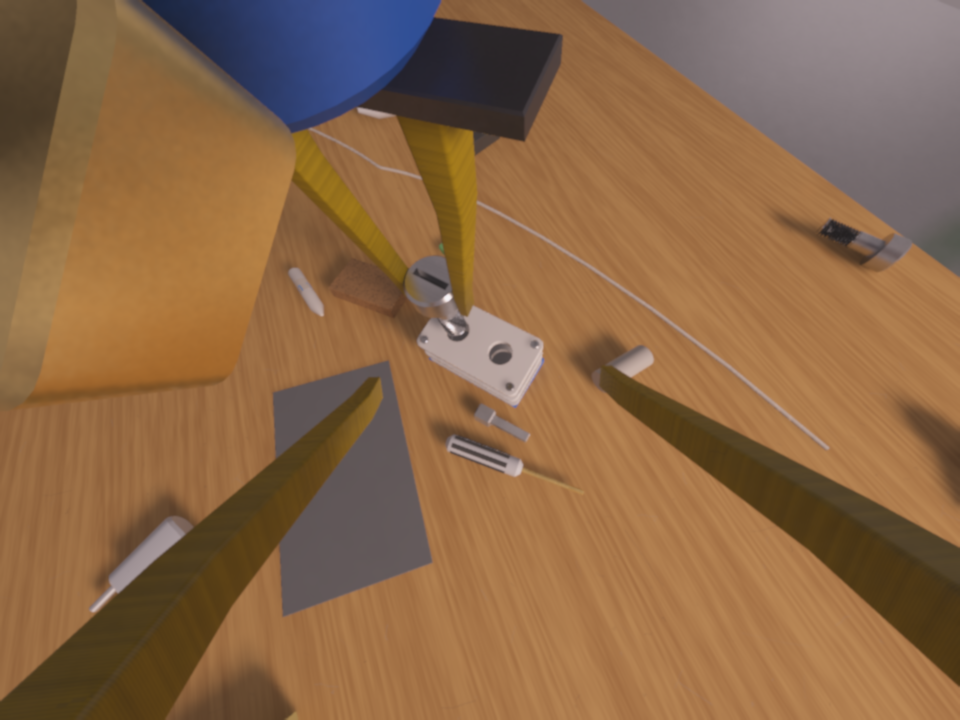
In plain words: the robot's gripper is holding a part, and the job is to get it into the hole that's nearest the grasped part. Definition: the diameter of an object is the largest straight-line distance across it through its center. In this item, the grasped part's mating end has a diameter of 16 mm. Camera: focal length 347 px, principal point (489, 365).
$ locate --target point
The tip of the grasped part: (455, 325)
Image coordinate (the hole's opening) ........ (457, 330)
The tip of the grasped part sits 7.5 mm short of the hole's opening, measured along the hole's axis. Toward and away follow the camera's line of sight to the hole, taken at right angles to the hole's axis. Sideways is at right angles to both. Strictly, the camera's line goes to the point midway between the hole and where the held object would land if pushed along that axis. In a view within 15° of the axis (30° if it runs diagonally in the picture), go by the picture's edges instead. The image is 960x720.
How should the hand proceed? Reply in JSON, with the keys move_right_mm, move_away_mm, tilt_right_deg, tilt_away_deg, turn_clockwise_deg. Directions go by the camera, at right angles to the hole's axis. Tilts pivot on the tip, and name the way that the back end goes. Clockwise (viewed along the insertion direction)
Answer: {"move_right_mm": 0.0, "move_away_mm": -0.1, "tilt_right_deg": 0, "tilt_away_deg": 0, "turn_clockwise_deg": 0}
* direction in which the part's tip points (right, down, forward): [0.12, 0.29, 0.95]
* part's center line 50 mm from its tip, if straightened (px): (436, 289)
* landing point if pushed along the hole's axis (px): (457, 330)
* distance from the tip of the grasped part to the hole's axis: 0.1 mm
